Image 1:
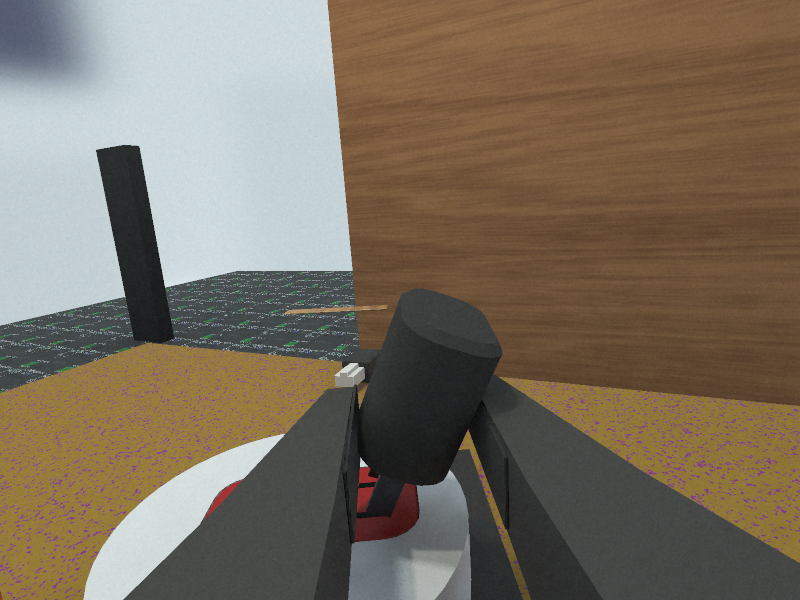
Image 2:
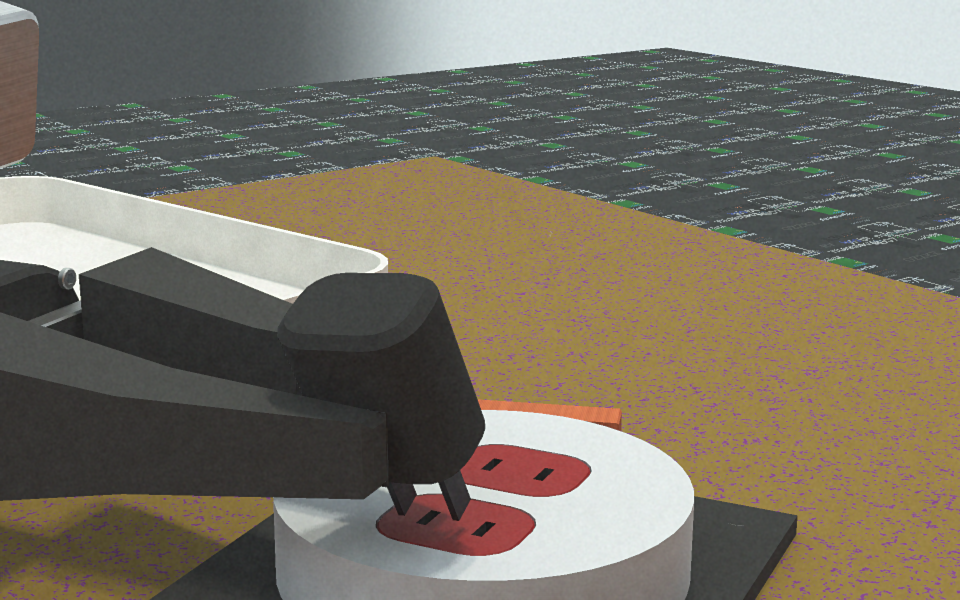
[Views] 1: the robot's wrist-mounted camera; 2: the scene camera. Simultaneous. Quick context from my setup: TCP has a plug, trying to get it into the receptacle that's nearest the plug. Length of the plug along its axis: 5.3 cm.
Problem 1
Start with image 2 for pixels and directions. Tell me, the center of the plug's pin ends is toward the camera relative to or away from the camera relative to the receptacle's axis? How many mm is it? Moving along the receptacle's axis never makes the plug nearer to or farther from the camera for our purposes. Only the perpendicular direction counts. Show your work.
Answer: Image 2: leading end at (435, 508), receptacle at (455, 523)
Image 1: leading end at (378, 494), receptacle at (370, 498)
Let g be the gap along the axis, d the offset away from image 2's camera, and s the offset to the right in image 2
s ≈ -4.3 mm
In image 2 it looks 3.0 mm out along the axis: 0.91 g + 0.42 d = 3.0
In image 1 it looks 2.0 mm across the axis (right is positive): -0.93 d - 0.37 s = 2.0
Solving: g = 3.5 mm, d = -0.4 mm
Answer: toward, 0.4 mm
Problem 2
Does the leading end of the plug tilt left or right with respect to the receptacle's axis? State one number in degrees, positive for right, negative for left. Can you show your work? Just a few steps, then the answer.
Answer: Leading end at (435, 508)
50 mm back along its center line: (359, 316)
If it were straight, that would be at (434, 273)
The difference has a component of 73.1 px left
At about 5.23 px/mm, that's 73.1 / 5.23 = 14.0 mm
Its top leans asin(14.0 / 50) = 16° that way, so its leading end points right
Answer: +16
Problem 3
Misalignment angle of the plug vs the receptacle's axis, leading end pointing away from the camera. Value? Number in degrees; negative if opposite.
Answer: +18
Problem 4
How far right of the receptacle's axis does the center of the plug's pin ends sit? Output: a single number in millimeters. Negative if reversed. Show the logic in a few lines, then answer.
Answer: Leading end at (435, 508), receptacle at (455, 523)
Gap along the axis ≈ 3.5 mm
Pushed straight in, it lands at (435, 524)
Its miss has a component of 20.7 px left
Scale that way ≈ 4.86 px/mm
Offset = 20.7 / 4.86 = 4.3 mm
Answer: -4.3
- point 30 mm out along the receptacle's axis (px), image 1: (361, 395)
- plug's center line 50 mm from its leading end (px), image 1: (446, 326)
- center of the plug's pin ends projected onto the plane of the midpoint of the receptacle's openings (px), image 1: (379, 506)
